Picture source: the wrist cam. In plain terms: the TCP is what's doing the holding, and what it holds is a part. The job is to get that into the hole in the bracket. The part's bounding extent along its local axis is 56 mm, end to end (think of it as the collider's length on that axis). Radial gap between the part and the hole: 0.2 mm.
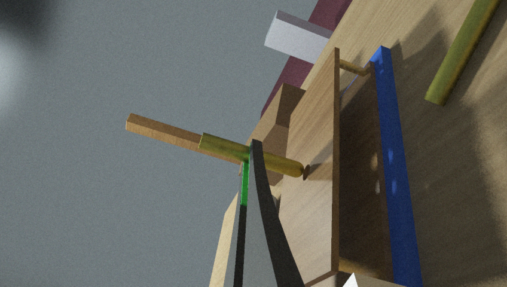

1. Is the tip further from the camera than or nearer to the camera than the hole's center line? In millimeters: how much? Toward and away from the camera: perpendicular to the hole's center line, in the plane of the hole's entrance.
0.1 mm nearer
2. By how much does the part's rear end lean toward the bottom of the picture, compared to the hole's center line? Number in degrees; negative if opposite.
0
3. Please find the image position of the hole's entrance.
[306, 172]
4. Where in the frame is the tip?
[303, 171]
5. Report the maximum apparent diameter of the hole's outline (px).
17
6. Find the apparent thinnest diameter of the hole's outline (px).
6
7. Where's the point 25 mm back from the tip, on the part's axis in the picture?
[258, 158]
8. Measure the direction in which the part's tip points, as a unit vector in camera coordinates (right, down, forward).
[0.94, 0.29, 0.17]
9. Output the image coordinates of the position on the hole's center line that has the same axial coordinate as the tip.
[303, 171]
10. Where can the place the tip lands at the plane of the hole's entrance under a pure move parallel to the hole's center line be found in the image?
[306, 172]
